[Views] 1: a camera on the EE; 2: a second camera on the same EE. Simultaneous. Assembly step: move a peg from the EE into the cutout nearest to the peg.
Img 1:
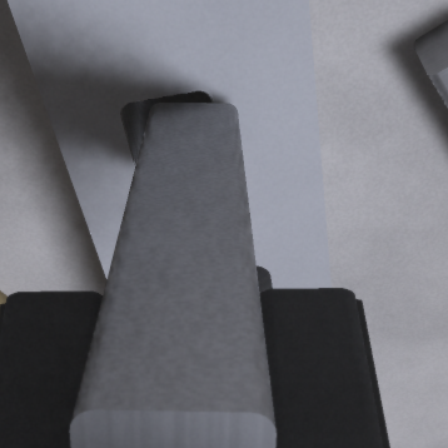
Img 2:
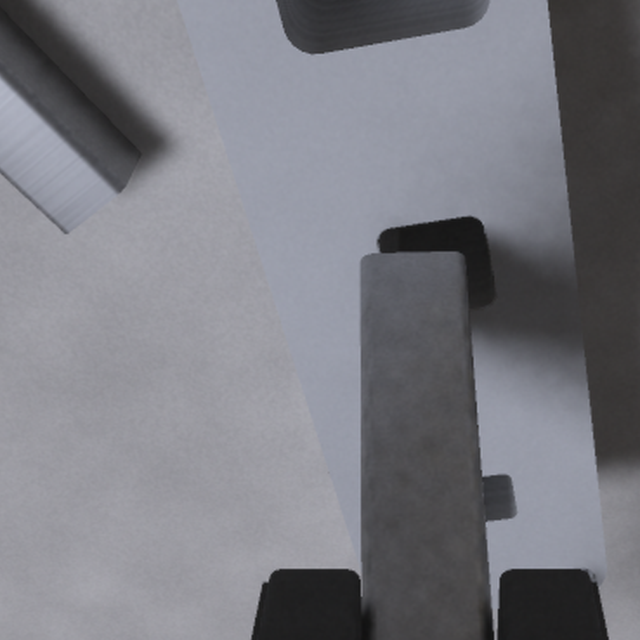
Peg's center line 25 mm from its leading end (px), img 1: (190, 202)
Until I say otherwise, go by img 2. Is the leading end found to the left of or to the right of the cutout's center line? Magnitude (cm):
0.3 cm left
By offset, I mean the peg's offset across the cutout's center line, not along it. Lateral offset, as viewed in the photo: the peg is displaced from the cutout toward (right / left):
Left
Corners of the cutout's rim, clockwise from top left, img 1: (118, 105), (209, 89), (223, 164), (139, 177)
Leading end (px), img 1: (193, 145)
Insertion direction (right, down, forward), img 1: [-0.02, -0.68, 0.73]
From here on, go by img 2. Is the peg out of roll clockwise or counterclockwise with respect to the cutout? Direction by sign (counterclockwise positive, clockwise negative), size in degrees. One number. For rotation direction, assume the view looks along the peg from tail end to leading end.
-10
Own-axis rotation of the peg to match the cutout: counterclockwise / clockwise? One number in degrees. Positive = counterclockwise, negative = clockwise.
10
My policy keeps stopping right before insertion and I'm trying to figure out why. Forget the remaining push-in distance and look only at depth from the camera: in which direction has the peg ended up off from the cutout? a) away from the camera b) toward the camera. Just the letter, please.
a
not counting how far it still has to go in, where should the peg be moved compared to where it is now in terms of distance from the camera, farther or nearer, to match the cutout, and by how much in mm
nearer, 1 mm
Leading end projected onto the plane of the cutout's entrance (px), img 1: (192, 132)
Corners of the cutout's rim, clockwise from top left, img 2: (375, 231), (482, 214), (497, 305), (396, 320)
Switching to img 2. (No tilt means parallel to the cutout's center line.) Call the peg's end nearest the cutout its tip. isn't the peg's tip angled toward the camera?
yes
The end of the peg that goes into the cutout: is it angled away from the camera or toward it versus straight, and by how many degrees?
Toward the camera, 17°
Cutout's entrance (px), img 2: (437, 269)
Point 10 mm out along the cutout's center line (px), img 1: (173, 170)
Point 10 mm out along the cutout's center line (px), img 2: (437, 307)
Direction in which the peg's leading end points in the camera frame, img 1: [0.03, -0.44, 0.90]
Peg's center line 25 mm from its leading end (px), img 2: (419, 434)
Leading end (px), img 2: (413, 288)
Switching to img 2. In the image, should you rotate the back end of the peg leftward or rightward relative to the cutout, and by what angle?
Leftward, 3°
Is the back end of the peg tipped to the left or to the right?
right
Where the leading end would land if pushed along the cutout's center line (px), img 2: (413, 273)
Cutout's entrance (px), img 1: (172, 135)
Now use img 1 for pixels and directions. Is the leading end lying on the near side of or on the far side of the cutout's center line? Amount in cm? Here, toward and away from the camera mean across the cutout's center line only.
0.1 cm to the near side
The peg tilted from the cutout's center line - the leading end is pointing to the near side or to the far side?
Far side
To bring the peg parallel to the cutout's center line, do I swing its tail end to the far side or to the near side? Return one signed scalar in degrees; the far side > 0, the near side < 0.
17
